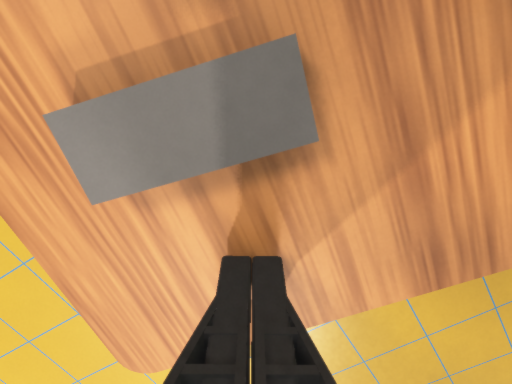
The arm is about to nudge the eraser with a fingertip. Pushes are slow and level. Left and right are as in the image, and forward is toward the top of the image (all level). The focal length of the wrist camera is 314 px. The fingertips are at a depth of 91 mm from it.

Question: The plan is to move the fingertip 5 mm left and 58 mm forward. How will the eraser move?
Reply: It slides, and turns counterclockwise by about 45° (seen from above).
